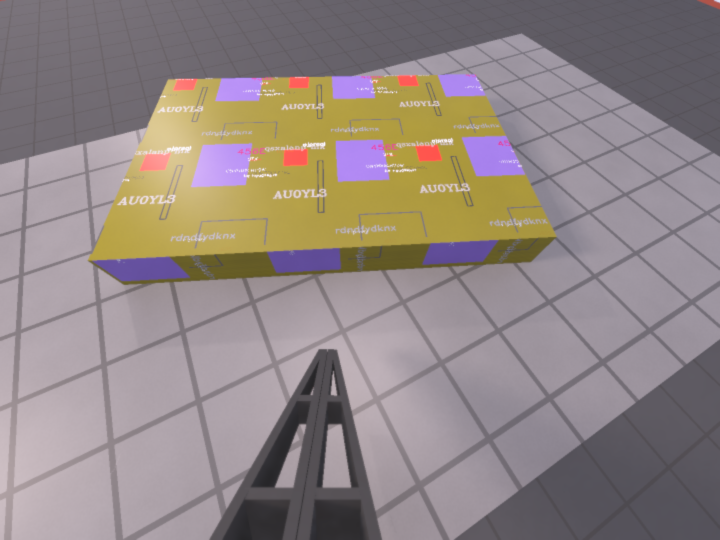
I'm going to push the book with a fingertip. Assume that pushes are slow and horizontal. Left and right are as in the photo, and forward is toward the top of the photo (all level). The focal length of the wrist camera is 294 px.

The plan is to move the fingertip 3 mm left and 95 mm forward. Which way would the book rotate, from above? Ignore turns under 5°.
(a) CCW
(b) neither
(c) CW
b
